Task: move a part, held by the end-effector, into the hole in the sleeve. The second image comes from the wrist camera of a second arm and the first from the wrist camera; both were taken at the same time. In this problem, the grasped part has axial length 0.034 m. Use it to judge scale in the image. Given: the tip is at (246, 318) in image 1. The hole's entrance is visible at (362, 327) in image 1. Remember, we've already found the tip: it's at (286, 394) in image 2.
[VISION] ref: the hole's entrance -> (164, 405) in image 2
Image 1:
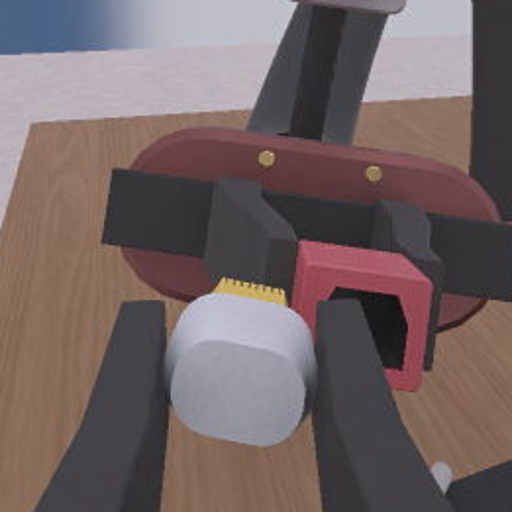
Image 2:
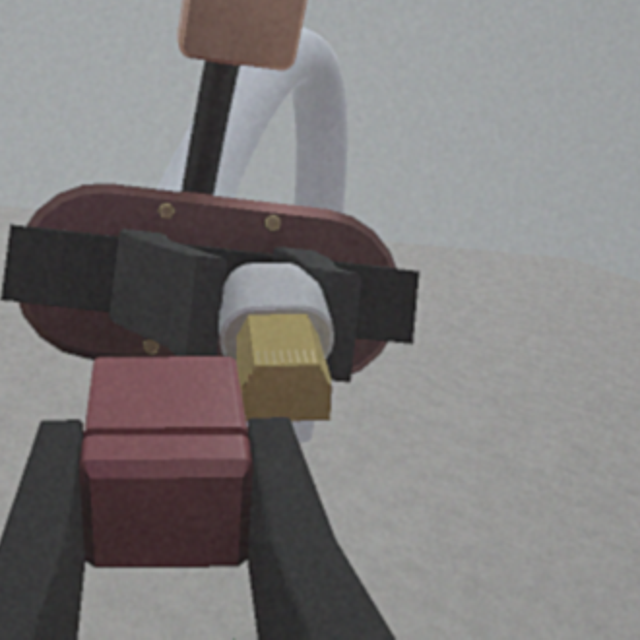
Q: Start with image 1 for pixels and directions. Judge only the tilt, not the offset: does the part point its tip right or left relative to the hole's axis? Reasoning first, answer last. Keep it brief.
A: Tip at (246, 318)
30 mm back along its center line: (239, 381)
If it were straight, that would be at (247, 381)
The difference has a component of 8.2 px left
At about 7.36 px/mm, that's 8.2 / 7.36 = 1.1 mm
Its tail end leans asin(1.1 / 30) = 2° that way, so its tip points right
So: right

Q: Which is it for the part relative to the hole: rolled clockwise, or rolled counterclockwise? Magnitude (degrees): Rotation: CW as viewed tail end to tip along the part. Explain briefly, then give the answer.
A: Across its tip, its midline runs from (203, 309) to (290, 327)
Matched to the hole, that would run from (203, 311) to (290, 325)
So it's rolled about 3° clockwise
So: 3° clockwise

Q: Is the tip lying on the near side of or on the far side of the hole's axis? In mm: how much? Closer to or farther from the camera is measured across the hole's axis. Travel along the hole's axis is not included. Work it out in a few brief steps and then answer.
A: Image 1: tip at (246, 318), hole at (362, 327)
Image 2: tip at (286, 394), hole at (164, 405)
Let g be the gap along the axis, d the offset away from image 1's camera, and s the offset to the right in image 1
s ≈ -19.4 mm
In image 1 it looks -10.4 mm out along the axis: 0.32 g + 0.93 d + 0.2 s = -10.4
In image 2 it looks 1.6 mm out along the axis: 0.65 g - 0.69 d + 0.31 s = 1.6
Solving: g = 3.1 mm, d = -8.1 mm
So: 8.1 mm to the near side
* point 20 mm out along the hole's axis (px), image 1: (383, 366)
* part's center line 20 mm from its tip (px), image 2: (274, 326)
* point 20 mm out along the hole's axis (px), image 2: (163, 334)
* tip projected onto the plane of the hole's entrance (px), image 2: (289, 407)
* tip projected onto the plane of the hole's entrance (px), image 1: (246, 313)

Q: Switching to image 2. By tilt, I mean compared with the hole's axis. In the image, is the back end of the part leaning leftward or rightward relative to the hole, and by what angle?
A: Rightward, 2°

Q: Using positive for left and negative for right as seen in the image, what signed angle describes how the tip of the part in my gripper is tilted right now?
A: 2°
